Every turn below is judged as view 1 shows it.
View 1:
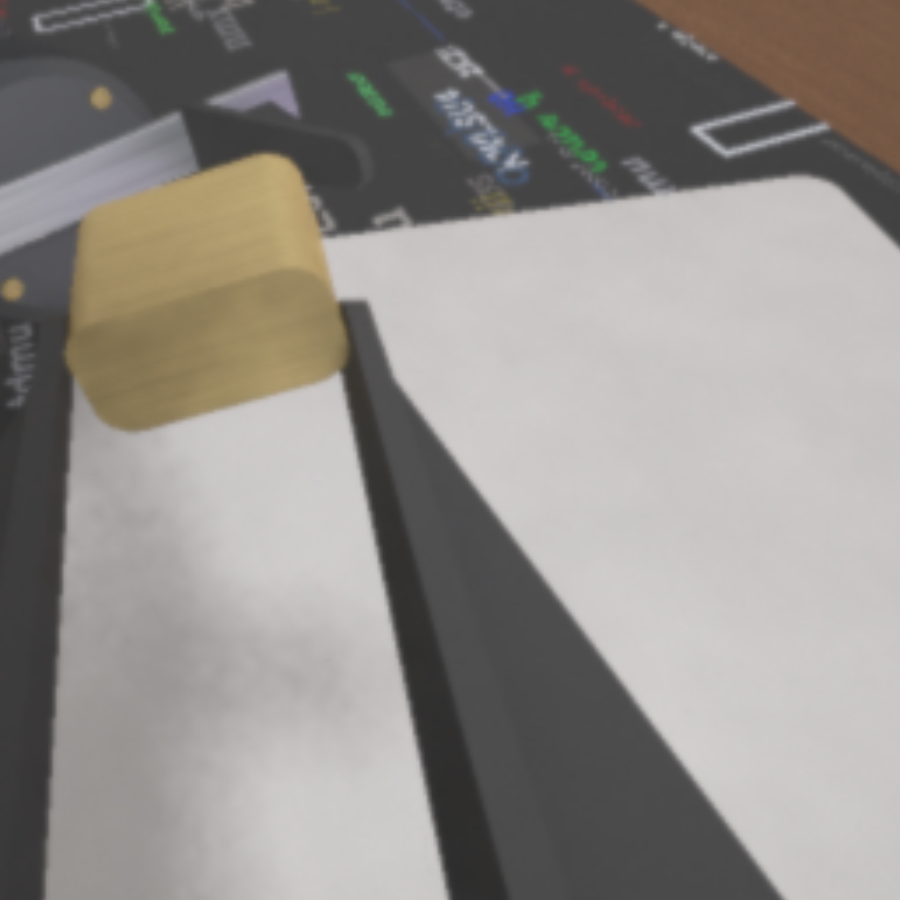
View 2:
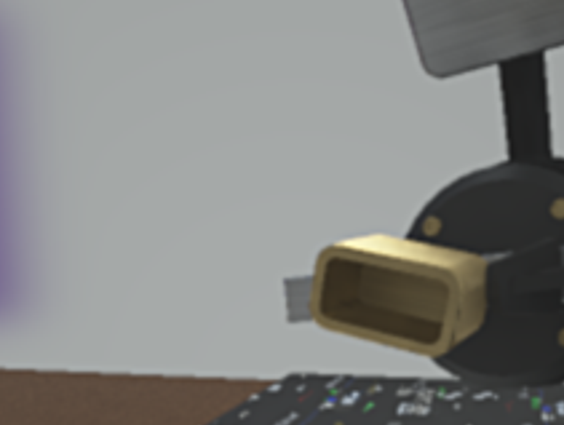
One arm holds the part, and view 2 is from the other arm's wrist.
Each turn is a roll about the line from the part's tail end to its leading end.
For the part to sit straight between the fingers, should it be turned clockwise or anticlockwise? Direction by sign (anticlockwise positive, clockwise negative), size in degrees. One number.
-18
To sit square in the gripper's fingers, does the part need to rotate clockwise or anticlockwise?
Clockwise
